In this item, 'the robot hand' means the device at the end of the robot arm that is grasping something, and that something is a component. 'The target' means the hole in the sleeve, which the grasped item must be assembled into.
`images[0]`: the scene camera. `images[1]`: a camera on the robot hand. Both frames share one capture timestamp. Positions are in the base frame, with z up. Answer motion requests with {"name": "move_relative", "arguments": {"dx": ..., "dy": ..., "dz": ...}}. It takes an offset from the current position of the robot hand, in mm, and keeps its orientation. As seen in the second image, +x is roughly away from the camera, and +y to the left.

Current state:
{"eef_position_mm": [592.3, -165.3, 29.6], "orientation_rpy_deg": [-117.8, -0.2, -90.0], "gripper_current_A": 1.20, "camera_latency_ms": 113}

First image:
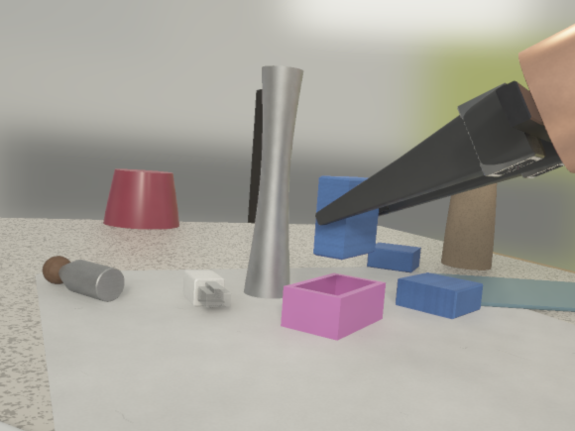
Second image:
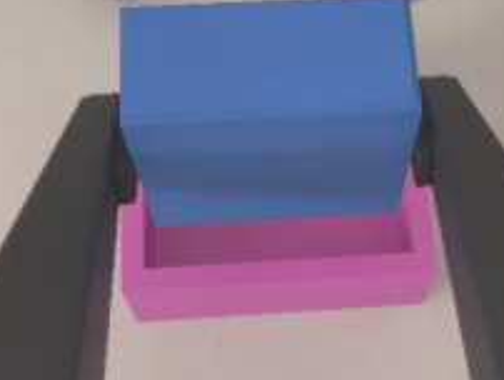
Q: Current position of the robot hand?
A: [592.3, -165.3, 29.6]
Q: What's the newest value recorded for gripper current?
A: 1.20 A
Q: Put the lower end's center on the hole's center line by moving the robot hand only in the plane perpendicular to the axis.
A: {"name": "move_relative", "arguments": {"dx": 2.7, "dy": 0.1, "dz": 0.0}}
